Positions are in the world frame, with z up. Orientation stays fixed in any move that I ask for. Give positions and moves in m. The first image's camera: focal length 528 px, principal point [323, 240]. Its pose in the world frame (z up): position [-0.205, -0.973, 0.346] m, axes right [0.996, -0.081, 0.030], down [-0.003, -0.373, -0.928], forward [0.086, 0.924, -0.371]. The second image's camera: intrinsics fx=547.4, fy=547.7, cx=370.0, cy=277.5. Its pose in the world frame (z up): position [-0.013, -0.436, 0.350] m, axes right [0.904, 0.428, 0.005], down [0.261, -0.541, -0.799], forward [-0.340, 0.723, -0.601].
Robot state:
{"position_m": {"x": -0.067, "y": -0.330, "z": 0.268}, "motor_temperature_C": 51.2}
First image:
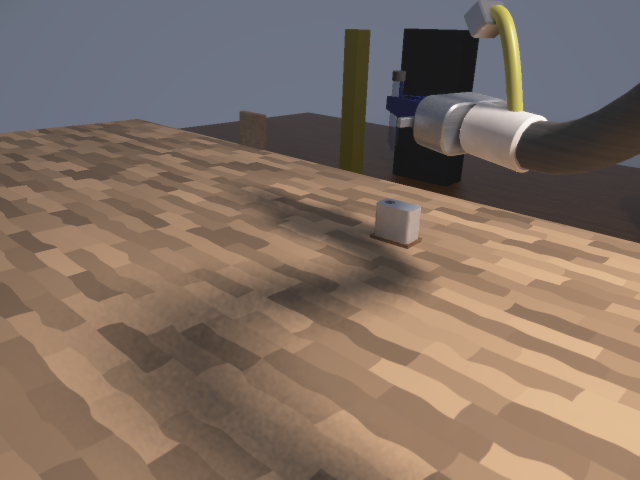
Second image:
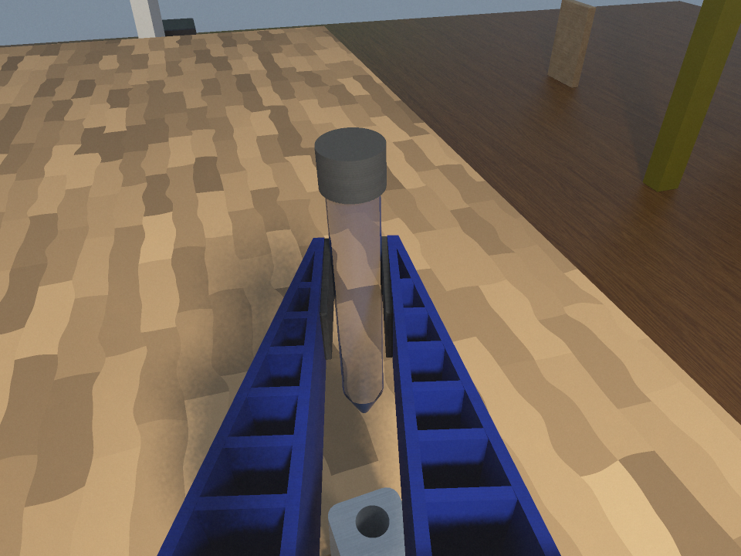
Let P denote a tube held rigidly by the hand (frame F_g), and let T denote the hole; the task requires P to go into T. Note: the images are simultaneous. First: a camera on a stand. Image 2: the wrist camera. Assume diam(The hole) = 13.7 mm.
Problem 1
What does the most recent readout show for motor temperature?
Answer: 51.2 C

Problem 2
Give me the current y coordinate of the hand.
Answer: -0.330 m

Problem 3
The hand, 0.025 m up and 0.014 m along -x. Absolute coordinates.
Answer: {"x": -0.081, "y": -0.330, "z": 0.293}
